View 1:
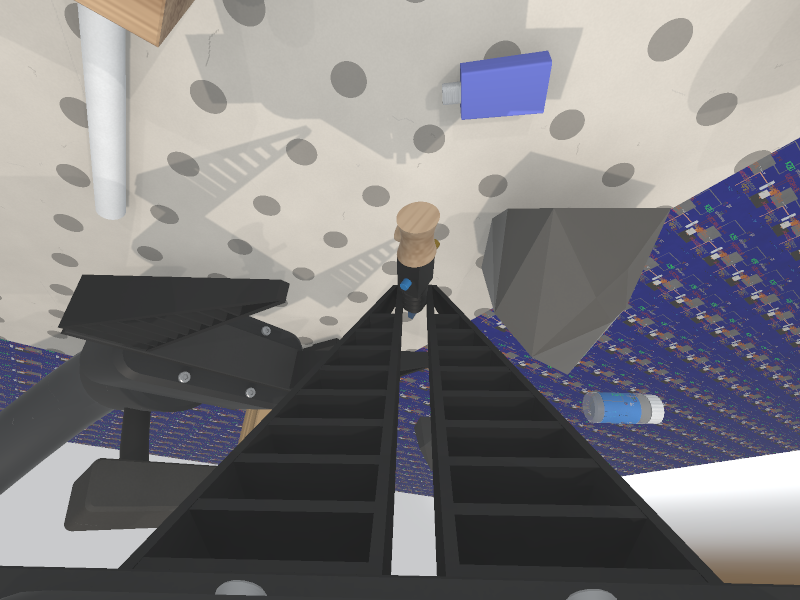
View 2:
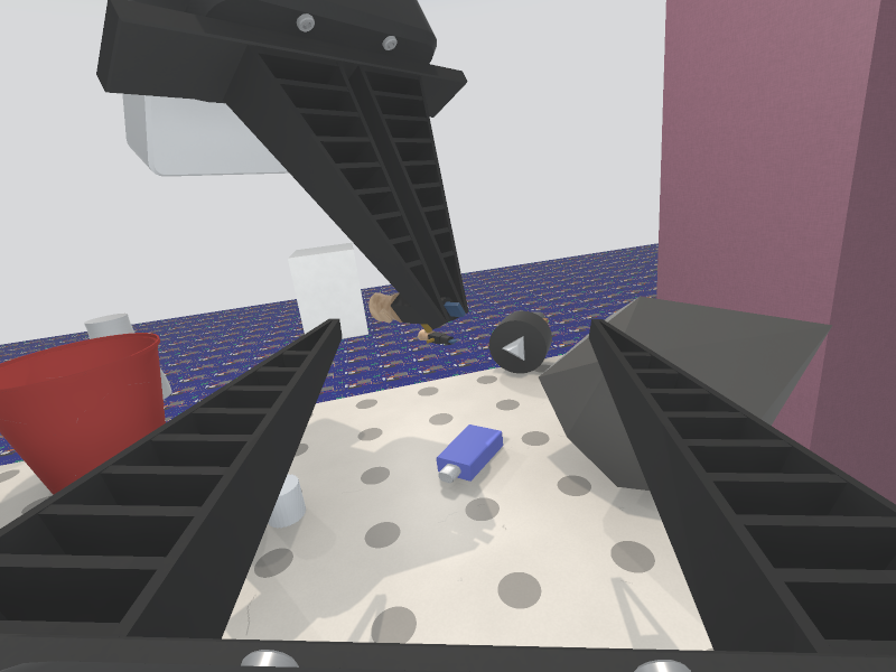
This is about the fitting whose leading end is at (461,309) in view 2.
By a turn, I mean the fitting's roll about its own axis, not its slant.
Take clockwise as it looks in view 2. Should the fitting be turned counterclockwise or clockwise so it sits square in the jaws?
clockwise
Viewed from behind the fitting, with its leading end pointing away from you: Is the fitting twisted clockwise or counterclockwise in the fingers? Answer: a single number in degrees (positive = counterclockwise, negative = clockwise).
-30
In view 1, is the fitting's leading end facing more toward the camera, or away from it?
away
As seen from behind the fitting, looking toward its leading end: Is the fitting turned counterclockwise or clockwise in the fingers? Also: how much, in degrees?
30 degrees clockwise
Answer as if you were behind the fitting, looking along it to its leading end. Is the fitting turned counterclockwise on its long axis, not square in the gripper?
no
